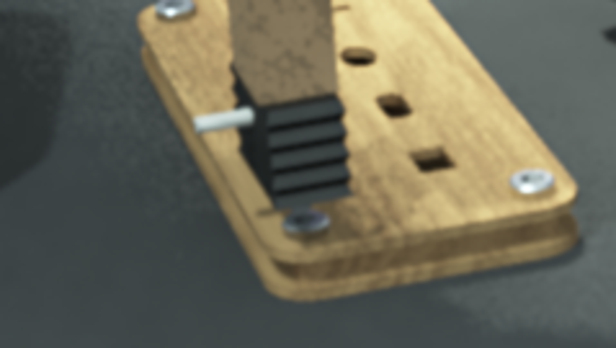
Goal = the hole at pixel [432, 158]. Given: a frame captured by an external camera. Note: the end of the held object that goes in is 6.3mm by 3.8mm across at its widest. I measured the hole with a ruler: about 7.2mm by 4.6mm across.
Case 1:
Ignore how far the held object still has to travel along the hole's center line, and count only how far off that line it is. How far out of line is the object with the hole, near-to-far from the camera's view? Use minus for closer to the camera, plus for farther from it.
-16.3 mm
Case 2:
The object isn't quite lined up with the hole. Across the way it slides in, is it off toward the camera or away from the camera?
toward
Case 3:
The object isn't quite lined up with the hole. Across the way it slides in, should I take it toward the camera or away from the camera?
away
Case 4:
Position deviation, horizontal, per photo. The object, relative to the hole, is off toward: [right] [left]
Left
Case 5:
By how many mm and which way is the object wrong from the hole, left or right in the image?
16.9 mm left
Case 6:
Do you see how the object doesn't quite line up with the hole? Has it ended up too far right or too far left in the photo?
It's ended up too far left.
